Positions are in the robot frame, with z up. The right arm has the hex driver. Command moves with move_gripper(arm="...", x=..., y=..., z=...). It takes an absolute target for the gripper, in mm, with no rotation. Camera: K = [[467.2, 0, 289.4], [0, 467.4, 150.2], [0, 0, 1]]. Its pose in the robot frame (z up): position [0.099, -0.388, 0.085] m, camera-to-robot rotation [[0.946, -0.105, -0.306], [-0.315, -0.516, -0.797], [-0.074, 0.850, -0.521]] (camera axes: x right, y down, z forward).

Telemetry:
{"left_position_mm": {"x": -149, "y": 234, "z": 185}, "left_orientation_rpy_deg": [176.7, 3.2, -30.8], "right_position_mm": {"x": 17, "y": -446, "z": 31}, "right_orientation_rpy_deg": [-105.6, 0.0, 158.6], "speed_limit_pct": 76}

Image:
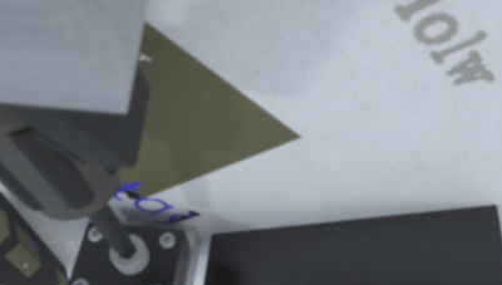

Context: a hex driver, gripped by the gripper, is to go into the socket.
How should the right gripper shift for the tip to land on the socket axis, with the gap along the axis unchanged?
move_gripper(arm="right", x=17, y=-446, z=31)
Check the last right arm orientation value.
[-105.6, 0.0, 158.6]
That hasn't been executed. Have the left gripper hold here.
move_gripper(arm="left", x=-149, y=234, z=185)
